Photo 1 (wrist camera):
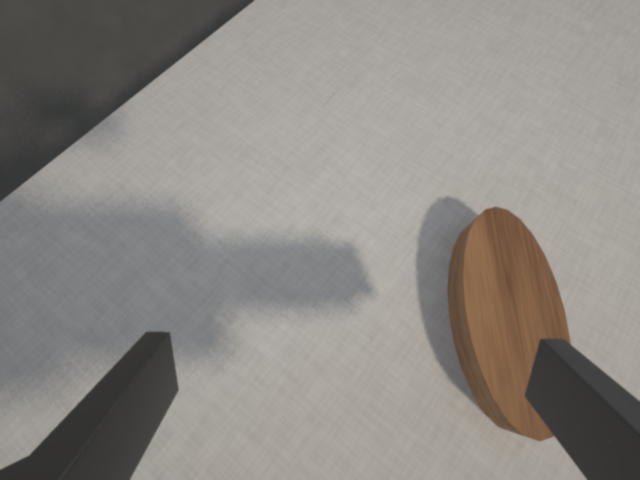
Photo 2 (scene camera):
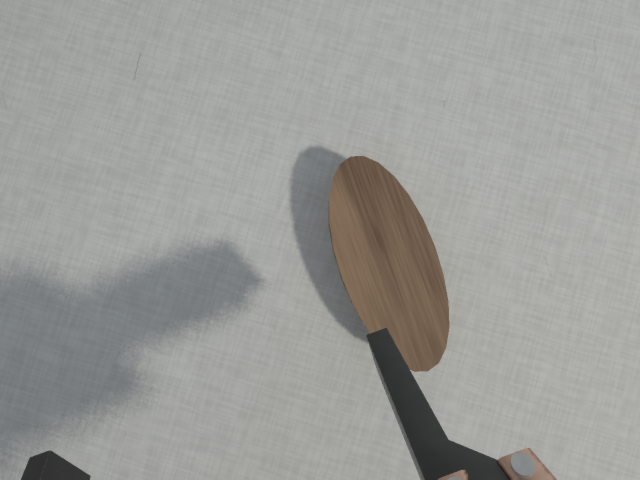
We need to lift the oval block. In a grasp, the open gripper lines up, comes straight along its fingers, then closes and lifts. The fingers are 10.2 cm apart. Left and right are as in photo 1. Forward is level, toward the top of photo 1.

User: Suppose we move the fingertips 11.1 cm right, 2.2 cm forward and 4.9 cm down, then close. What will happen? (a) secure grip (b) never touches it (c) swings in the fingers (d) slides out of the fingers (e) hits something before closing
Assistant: e
